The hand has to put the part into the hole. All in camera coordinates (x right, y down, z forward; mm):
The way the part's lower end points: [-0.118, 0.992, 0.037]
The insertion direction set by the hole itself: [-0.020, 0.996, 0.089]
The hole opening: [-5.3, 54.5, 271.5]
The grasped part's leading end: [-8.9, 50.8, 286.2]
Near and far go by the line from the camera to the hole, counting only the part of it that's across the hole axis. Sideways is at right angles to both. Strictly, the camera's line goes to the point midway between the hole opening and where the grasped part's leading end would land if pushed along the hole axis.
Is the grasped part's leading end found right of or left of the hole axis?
Left
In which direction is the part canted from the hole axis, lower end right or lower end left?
Left
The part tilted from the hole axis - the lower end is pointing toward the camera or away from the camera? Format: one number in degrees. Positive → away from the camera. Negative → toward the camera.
-3
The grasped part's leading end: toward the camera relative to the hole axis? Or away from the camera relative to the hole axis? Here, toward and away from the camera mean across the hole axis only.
Away
